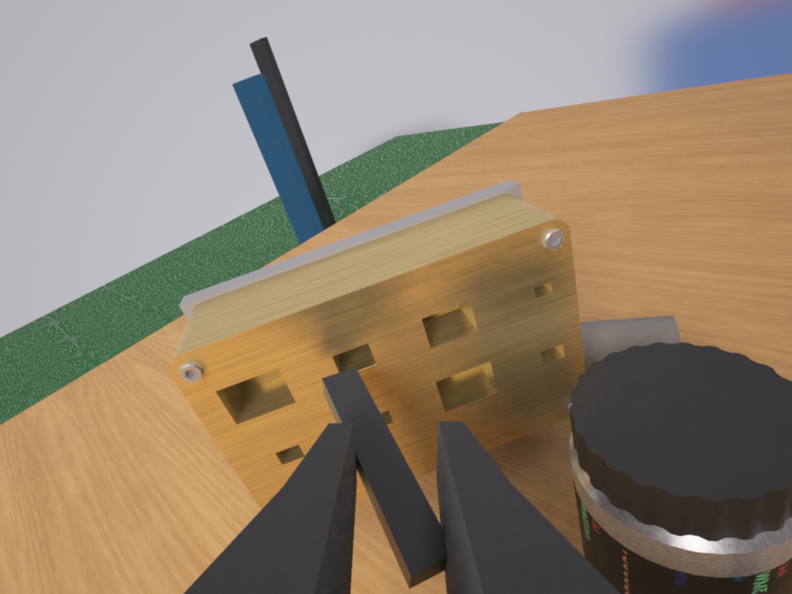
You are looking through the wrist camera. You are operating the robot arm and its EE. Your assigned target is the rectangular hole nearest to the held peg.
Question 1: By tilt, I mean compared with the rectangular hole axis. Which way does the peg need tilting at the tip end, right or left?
Right
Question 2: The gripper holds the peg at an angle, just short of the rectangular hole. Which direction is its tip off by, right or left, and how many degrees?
Left, 11.8 degrees
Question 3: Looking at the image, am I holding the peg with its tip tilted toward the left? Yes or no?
Yes
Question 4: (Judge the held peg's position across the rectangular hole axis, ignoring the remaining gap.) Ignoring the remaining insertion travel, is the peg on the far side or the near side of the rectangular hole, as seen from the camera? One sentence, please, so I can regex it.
It is on the near side.
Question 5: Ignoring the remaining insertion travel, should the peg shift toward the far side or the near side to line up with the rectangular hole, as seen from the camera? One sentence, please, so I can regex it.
It should shift toward the far side.
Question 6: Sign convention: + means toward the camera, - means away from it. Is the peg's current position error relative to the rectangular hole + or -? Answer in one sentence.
The error is +.
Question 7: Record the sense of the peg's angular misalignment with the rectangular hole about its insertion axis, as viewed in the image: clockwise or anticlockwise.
clockwise
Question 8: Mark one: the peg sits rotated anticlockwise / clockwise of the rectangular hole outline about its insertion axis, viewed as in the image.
clockwise
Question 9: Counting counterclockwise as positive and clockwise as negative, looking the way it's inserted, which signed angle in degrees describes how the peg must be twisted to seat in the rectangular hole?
13.9°
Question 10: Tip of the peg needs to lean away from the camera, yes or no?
Yes
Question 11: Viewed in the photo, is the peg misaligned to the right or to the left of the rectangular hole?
Left
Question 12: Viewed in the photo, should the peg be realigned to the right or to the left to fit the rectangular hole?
Right
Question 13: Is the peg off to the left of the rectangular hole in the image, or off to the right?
It's off to the left.
